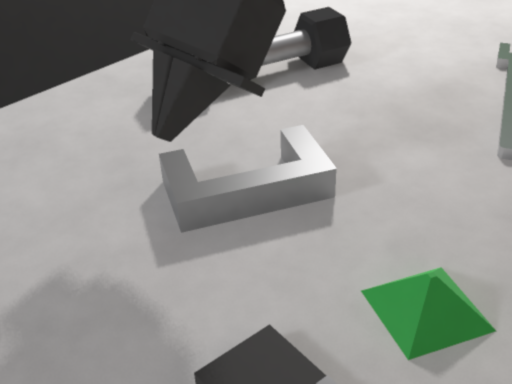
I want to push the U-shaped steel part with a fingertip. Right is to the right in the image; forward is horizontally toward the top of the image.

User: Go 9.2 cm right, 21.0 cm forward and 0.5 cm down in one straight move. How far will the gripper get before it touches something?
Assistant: All the way
